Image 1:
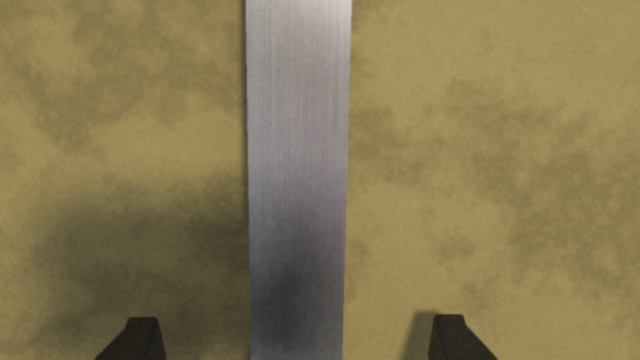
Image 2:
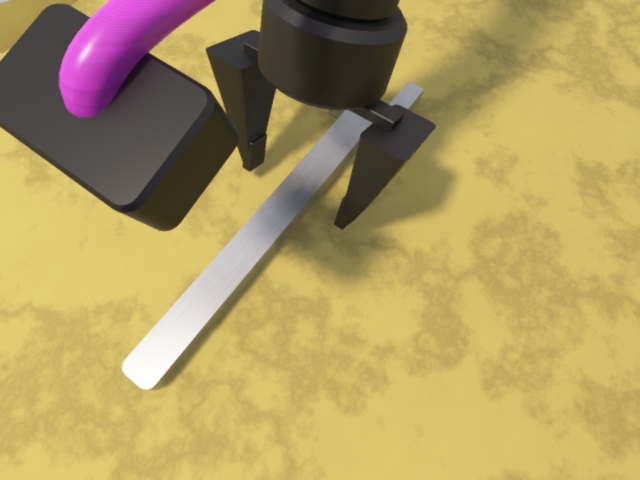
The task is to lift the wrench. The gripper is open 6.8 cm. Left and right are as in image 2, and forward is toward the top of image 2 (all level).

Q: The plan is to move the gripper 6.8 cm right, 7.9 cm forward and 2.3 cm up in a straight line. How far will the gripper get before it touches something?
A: All the way
